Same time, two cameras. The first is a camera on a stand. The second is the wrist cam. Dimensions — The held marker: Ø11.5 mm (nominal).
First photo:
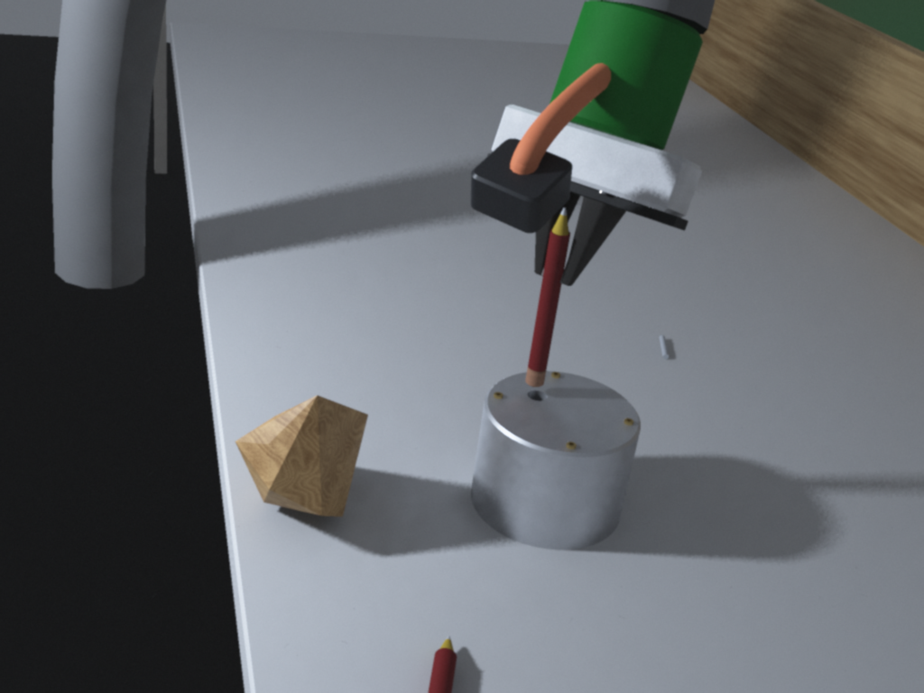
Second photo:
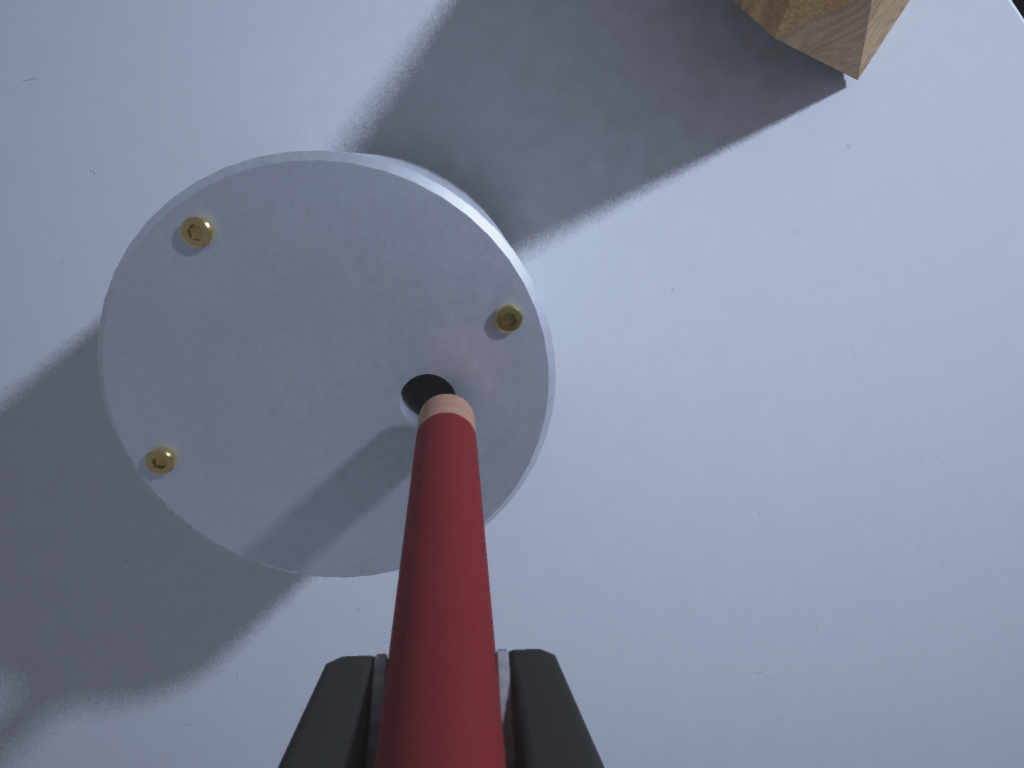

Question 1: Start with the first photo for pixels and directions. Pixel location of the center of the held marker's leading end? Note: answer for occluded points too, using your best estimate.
(534, 383)
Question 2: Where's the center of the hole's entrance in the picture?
(537, 395)
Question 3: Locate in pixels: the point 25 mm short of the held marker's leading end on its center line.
(540, 347)
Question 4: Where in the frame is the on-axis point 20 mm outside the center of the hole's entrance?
(542, 367)
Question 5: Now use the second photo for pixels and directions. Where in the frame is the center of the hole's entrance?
(428, 401)
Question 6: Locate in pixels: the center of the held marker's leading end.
(446, 418)
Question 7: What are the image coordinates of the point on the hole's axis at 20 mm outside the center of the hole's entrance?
(424, 437)
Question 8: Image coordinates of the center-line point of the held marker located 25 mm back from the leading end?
(445, 471)
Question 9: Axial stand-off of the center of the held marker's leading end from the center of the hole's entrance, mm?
6.5 mm
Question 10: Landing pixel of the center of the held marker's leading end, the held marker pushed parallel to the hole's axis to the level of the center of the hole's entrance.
(446, 407)
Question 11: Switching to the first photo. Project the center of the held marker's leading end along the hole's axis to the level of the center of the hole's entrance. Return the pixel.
(532, 392)
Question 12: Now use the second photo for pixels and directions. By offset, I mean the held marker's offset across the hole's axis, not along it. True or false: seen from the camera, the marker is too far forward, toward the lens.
False
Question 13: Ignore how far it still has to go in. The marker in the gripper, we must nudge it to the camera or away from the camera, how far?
To the camera, 1.2 mm.
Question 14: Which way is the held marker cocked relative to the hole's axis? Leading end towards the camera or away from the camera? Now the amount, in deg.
0°
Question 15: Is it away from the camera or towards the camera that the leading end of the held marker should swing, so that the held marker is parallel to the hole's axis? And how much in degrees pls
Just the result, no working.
0°
